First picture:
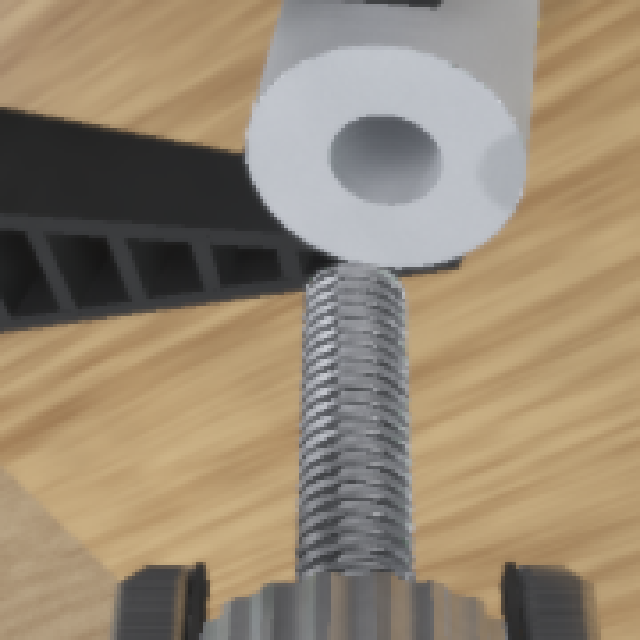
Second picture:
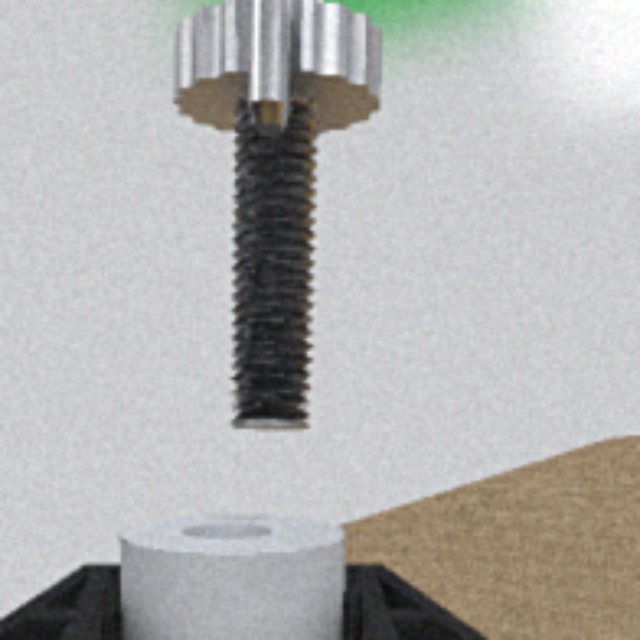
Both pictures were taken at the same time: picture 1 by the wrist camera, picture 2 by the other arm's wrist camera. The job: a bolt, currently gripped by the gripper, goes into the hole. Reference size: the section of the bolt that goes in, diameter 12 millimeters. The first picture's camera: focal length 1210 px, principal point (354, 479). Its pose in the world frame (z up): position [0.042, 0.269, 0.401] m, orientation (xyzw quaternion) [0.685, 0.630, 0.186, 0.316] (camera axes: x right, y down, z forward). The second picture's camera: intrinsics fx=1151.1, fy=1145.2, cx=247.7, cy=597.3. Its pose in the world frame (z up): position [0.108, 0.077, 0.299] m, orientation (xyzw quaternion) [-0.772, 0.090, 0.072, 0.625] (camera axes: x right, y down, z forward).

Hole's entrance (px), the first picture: (385, 161)
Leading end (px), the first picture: (354, 295)
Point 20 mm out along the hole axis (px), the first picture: (363, 286)
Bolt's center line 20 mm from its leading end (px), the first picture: (354, 437)
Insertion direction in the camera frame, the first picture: [0.13, -0.82, 0.56]
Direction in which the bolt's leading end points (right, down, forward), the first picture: [0.00, -0.82, 0.57]
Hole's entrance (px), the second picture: (226, 531)
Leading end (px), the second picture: (270, 428)
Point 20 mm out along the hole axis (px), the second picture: (225, 394)
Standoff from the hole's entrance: 15 mm
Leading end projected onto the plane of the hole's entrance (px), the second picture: (269, 534)
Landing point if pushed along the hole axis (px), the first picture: (371, 203)
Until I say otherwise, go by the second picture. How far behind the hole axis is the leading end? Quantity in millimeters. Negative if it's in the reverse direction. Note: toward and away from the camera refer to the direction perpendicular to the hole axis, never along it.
-2
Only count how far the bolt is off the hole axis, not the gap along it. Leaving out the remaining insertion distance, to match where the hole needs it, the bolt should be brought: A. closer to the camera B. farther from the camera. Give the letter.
B
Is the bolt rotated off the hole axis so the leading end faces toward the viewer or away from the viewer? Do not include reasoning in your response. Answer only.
Toward
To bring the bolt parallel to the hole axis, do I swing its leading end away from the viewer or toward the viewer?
Away
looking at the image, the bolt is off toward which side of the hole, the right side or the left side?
the right side
